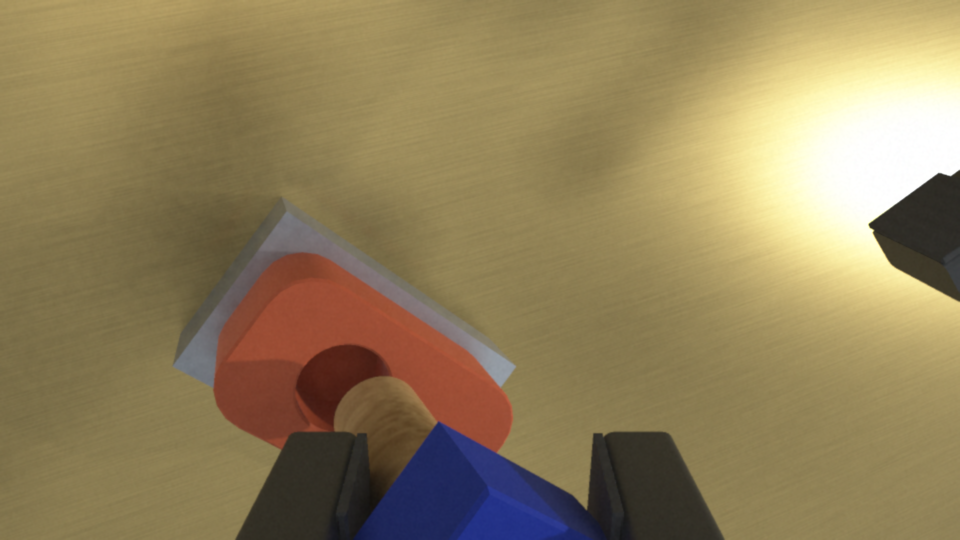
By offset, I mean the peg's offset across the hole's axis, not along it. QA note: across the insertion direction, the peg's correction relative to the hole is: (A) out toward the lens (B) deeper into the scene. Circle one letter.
A
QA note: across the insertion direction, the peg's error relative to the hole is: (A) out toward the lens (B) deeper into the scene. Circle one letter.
B
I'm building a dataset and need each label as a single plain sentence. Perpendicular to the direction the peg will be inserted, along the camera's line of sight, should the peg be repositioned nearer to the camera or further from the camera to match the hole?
It should be repositioned nearer to the camera.
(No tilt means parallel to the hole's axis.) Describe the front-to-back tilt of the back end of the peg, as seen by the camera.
Leaning away from the camera
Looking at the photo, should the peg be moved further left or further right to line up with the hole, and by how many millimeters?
Further left, 3.4 mm
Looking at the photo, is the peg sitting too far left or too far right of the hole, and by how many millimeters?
Too far right, 3.4 mm
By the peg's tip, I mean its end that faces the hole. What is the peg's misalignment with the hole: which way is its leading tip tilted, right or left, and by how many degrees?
Left, 5 degrees
